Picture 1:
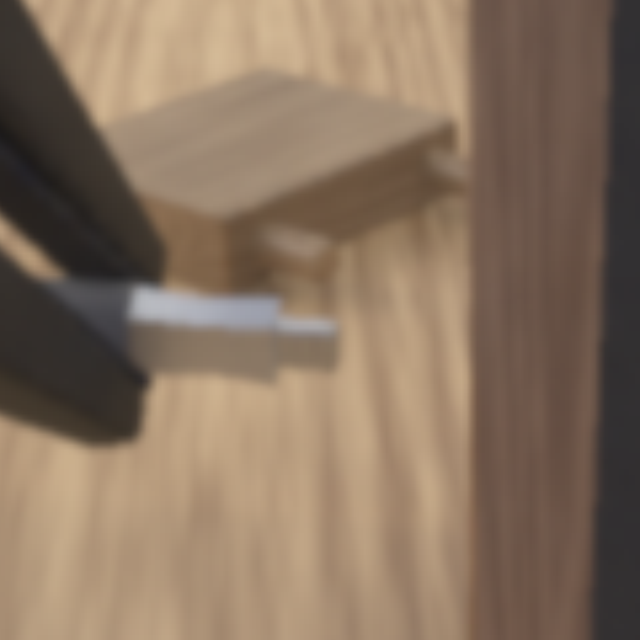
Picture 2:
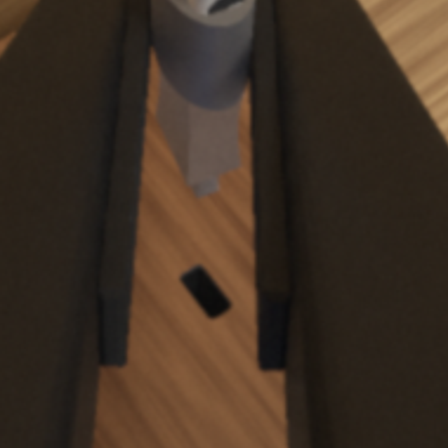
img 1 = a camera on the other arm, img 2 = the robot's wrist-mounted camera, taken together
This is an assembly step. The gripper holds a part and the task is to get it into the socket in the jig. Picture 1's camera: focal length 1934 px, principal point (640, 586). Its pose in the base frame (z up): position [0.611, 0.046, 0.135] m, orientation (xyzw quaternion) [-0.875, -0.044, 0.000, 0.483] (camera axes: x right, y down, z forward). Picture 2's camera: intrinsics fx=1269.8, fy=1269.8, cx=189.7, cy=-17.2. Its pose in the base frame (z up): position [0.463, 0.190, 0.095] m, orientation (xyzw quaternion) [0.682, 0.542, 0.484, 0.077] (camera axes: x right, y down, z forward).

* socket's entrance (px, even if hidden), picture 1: (485, 324)
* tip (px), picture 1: (336, 347)
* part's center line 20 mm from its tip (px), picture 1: (150, 332)
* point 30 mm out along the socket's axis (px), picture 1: (203, 313)
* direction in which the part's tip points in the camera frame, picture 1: [0.99, 0.07, 0.08]
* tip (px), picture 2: (196, 172)
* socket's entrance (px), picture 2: (205, 291)
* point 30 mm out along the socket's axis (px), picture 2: (208, 136)
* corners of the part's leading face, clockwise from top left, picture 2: (174, 152), (197, 144), (219, 191), (196, 200)
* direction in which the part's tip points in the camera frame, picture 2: [-0.01, 0.58, 0.81]
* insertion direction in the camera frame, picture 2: [0.00, 0.64, 0.77]
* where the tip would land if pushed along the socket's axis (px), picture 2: (196, 251)
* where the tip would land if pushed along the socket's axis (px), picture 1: (486, 353)
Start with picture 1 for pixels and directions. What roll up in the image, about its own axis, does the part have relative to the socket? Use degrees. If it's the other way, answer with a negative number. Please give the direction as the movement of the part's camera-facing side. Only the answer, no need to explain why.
-13
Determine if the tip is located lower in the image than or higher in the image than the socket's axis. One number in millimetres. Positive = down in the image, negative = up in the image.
3.1
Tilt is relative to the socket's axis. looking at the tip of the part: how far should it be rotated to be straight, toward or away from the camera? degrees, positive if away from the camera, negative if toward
-3°
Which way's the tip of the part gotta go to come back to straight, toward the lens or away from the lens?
Toward
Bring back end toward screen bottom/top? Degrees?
Toward screen bottom, 2°
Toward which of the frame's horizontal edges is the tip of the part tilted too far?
Toward the bottom edge
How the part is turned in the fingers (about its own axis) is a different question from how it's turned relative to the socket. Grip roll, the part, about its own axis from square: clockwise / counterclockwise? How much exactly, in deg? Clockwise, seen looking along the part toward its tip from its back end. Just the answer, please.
counterclockwise, 24°
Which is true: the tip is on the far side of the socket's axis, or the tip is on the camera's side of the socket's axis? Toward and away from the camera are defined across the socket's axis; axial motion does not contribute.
far side
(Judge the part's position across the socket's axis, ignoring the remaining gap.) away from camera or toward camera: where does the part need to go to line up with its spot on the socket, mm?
toward camera, 3.6 mm
